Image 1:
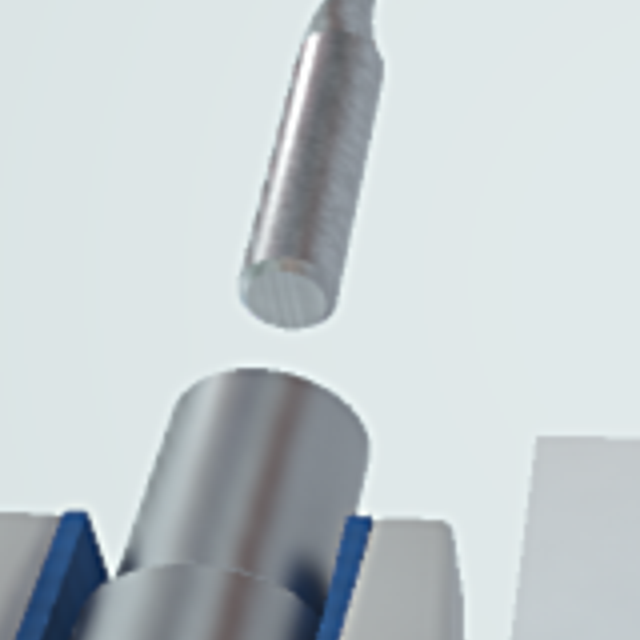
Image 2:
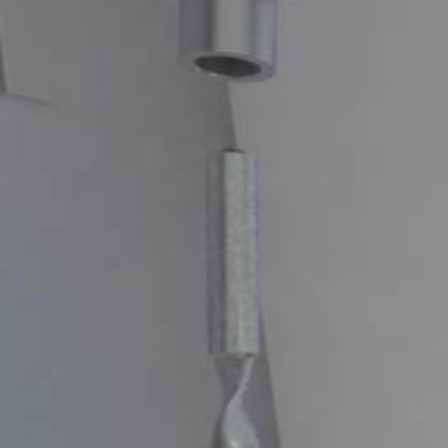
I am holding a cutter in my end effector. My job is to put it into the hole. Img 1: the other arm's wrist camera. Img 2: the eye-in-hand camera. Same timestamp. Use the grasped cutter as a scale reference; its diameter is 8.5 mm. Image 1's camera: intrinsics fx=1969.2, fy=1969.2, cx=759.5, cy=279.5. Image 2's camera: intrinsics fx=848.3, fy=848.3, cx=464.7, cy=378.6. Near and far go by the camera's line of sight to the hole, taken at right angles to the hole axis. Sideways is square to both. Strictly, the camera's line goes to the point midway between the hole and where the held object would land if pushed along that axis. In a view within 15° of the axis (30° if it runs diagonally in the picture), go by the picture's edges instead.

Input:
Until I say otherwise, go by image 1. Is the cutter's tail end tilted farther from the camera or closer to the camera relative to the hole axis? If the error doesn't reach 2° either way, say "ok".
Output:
ok

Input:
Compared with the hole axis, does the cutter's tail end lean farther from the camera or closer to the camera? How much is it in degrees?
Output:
1° closer

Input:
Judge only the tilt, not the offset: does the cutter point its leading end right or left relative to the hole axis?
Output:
right

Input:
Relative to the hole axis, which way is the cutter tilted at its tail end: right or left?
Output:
left

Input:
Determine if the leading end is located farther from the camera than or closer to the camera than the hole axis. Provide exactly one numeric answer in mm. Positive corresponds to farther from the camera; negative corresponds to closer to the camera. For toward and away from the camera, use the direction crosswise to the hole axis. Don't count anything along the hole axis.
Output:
-1.1

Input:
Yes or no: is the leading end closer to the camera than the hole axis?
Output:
yes
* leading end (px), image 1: [286, 301]
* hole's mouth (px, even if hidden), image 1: [270, 440]
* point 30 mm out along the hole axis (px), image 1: [338, 203]
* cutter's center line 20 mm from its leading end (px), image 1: [320, 152]
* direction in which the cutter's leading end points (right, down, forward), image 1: [0.02, 0.68, -0.73]
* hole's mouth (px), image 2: [227, 67]
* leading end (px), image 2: [231, 153]
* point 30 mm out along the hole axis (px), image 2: [224, 246]
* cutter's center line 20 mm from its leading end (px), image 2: [232, 273]
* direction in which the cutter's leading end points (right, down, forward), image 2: [-0.01, -1.00, -0.01]
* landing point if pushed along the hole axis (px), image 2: [233, 64]
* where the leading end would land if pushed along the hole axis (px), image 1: [248, 424]

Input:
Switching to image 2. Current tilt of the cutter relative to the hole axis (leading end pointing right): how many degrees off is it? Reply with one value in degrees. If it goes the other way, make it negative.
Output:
-1
